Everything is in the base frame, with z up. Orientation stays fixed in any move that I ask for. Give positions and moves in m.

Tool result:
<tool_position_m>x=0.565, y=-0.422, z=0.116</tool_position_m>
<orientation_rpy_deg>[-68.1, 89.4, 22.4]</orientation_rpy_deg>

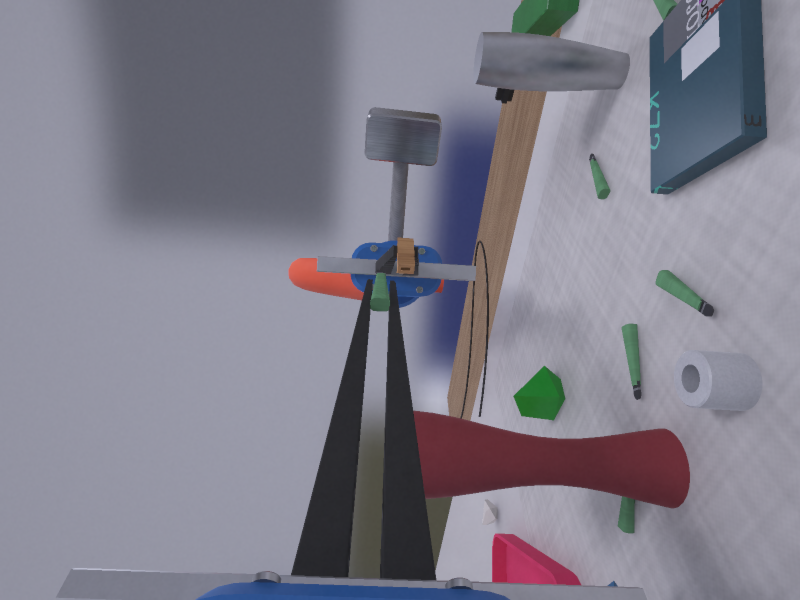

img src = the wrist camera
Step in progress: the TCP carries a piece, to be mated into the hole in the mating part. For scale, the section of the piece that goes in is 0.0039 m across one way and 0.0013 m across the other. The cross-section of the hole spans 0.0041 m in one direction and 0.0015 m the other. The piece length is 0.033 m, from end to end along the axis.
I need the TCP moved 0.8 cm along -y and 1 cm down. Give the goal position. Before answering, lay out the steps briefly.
Now at x=0.565, y=-0.422, z=0.116
Move by x=0.000, y=-0.008, z=-0.010
x: 0.565 + 0.000 = 0.565
y: -0.422 - 0.008 = -0.430
z: 0.116 - 0.010 = 0.106
Answer: x=0.565, y=-0.430, z=0.106
